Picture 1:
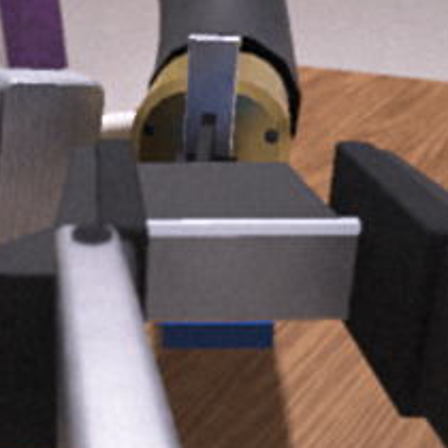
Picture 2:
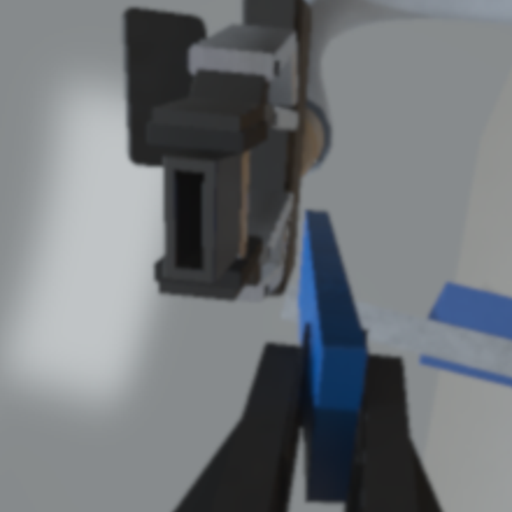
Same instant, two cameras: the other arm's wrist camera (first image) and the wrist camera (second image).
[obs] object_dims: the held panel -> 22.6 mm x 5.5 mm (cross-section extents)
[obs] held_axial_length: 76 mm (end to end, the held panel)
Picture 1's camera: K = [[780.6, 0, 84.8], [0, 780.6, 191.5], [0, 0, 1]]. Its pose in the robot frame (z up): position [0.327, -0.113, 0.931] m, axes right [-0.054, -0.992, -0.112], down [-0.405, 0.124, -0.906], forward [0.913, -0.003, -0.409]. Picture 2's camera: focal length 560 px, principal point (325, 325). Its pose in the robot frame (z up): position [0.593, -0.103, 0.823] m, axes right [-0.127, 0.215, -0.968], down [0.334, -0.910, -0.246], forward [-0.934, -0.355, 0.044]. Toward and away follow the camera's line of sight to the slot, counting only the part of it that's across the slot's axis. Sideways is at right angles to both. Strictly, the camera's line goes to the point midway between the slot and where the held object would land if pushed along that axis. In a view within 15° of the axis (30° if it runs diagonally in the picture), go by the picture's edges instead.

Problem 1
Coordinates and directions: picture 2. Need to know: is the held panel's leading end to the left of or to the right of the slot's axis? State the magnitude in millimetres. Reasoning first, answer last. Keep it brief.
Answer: Tip at (312, 255), slot at (189, 221)
Gap along the axis ≈ 0.9 mm
Pushed straight in, it lands at (313, 254)
Its miss has a component of 122.3 px to the right
Scale that way ≈ 4.02 px/mm
Offset = 122.3 / 4.02 = 30.4 mm
Answer: right, 30.4 mm
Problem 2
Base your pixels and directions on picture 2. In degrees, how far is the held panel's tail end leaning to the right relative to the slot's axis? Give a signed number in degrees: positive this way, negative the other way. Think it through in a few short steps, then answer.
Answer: Tip at (312, 255)
50 mm back along its center line: (323, 341)
If it were straight, that would be at (288, 327)
The difference has a component of 34.7 px to the right
At about 6.09 px/mm, that's 34.7 / 6.09 = 5.7 mm
Its tail end leans asin(5.7 / 50) = 7° that way, so its tip points to the left
Answer: 7
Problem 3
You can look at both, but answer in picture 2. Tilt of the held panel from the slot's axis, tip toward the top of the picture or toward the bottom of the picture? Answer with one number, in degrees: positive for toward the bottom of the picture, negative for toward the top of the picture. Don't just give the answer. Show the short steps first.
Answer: Tip at (312, 255)
50 mm back along its center line: (323, 341)
If it were straight, that would be at (288, 327)
The difference has a component of 14.1 px toward the bottom of the picture
At about 5.69 px/mm, that's 14.1 / 5.69 = 2.5 mm
Its tail end leans asin(2.5 / 50) = 3° that way, so its tip points toward the top of the picture
Answer: -3
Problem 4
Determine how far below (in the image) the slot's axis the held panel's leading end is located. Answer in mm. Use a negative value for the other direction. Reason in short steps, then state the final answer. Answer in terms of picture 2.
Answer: Tip at (312, 255), slot at (189, 221)
Gap along the axis ≈ 0.9 mm
Pushed straight in, it lands at (313, 254)
Its miss has a component of 31.6 px toward the bottom of the picture
Scale that way ≈ 4.02 px/mm
Offset = 31.6 / 4.02 = 7.9 mm
Answer: 7.9
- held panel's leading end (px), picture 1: (218, 336)
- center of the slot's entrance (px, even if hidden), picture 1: (204, 194)
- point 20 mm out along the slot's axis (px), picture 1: (186, 162)
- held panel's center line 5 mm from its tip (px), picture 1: (214, 326)
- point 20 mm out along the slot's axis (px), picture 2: (162, 238)
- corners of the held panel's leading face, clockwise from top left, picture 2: (305, 209), (328, 211), (319, 299), (298, 297)
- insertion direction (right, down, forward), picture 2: [0.06, -0.35, 0.93]
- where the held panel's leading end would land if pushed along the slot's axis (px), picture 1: (219, 338)
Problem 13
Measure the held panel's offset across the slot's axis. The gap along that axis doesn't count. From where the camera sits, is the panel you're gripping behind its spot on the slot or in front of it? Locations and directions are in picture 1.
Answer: Behind
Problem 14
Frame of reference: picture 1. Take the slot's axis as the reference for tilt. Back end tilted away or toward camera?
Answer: away
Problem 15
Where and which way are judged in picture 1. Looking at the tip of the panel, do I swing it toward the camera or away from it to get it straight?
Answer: Away
